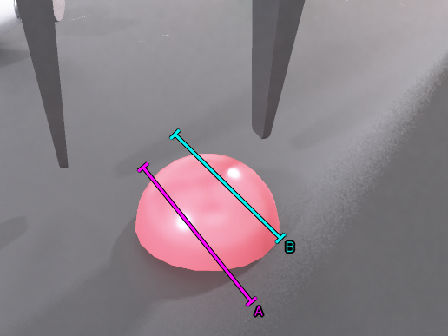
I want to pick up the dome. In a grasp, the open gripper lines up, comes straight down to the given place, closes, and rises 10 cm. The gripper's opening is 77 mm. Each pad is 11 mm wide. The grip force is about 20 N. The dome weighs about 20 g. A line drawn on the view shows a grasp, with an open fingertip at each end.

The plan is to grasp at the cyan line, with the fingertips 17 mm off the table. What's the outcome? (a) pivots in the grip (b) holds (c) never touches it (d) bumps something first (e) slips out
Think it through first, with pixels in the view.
Open fingertips: (174, 134) and (280, 238)
Way in: clear.
The fingers overlap it by 9 mm from their tips.
They meet a corner or a slope.
That's too steep for friction to hold.
Answer: e
